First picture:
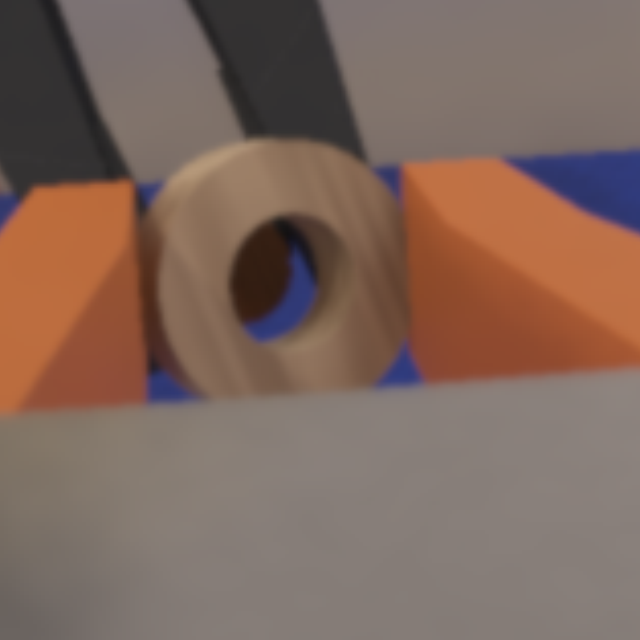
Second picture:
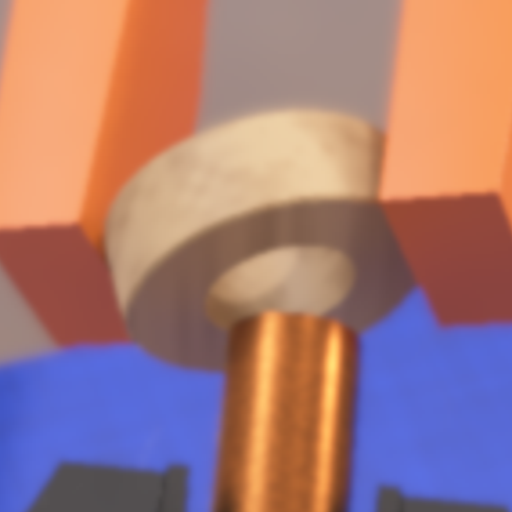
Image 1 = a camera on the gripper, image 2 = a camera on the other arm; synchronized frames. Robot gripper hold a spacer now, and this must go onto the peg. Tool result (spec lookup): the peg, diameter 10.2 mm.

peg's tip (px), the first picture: (237, 271)
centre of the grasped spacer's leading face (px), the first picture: (257, 276)
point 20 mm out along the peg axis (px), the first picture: (245, 295)
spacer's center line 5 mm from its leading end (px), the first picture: (279, 280)
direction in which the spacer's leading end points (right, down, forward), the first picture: [-0.37, -0.06, 0.93]
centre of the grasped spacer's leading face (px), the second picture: (280, 290)
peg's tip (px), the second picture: (295, 340)
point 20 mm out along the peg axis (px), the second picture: (315, 106)
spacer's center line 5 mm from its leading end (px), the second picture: (263, 236)
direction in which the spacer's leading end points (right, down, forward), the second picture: [0.23, 0.77, -0.59]
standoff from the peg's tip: 4 mm
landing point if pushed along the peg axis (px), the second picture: (275, 342)
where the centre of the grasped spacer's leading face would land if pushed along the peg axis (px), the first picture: (255, 272)
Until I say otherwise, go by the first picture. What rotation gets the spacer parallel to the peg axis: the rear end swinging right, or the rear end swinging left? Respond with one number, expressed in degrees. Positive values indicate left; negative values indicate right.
20
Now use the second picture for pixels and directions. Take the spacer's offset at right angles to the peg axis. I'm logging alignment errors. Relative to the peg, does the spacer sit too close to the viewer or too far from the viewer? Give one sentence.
It sits too far from the viewer.
